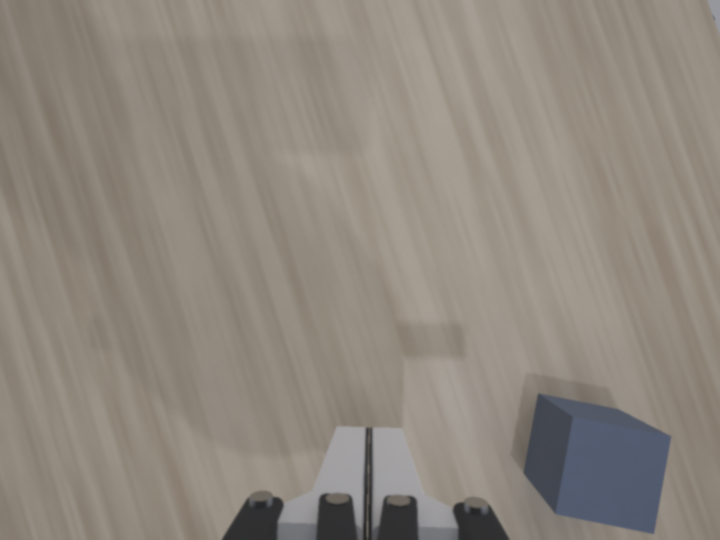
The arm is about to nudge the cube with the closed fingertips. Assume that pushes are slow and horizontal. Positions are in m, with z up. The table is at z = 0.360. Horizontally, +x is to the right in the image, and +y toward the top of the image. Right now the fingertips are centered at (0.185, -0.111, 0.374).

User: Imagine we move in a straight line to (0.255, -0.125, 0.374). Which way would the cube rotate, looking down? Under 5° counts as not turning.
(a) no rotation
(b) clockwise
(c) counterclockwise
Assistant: c

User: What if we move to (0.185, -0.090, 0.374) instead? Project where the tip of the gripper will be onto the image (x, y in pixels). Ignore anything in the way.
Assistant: (368, 388)

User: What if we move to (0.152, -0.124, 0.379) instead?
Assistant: (260, 503)

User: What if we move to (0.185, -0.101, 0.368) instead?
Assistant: (368, 417)
